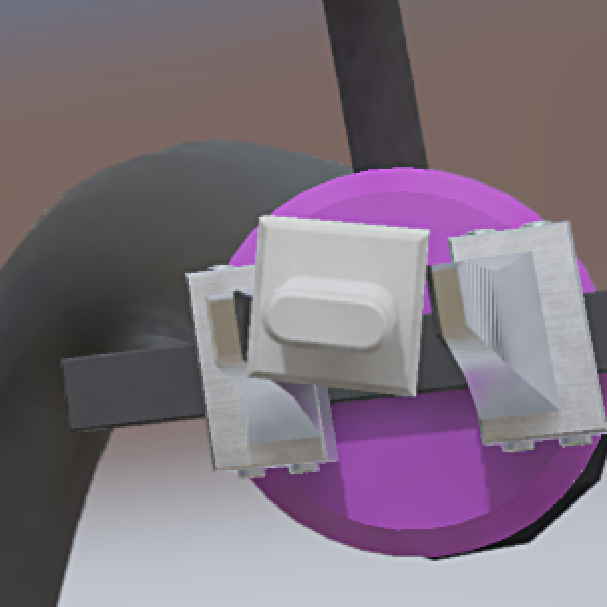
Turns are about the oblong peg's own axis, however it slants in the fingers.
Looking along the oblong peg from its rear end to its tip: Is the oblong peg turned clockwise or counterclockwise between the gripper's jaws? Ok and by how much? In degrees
14 deg counterclockwise
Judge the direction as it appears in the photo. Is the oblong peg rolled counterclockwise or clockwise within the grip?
clockwise
